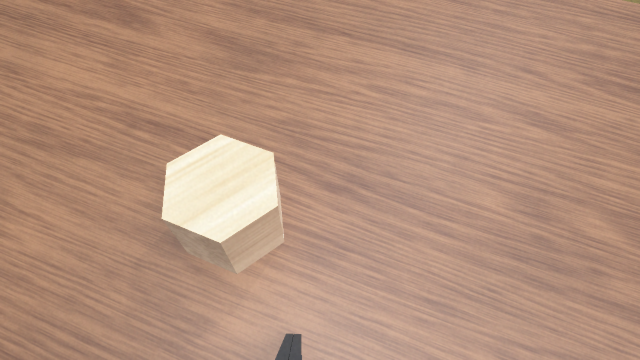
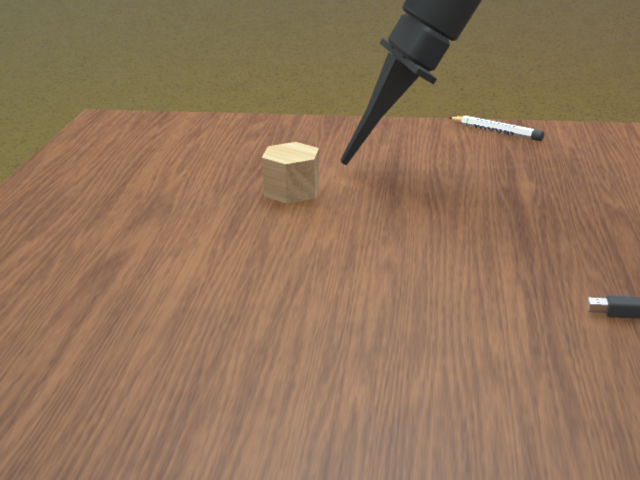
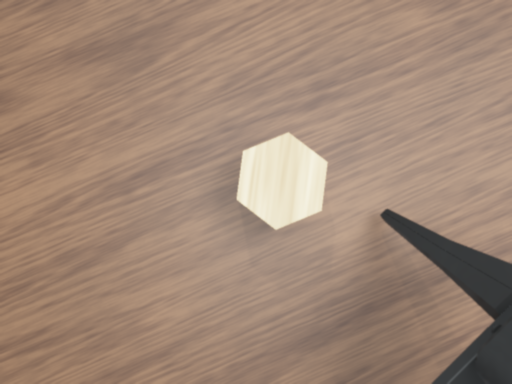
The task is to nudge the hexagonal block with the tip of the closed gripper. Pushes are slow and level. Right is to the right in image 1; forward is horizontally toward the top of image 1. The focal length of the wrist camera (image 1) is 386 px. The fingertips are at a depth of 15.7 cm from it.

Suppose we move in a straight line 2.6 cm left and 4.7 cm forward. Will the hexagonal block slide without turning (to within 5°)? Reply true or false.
true

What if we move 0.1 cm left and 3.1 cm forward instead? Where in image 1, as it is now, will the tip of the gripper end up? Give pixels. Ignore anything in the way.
(292, 266)

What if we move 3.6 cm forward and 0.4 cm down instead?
(297, 259)

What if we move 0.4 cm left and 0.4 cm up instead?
(284, 338)
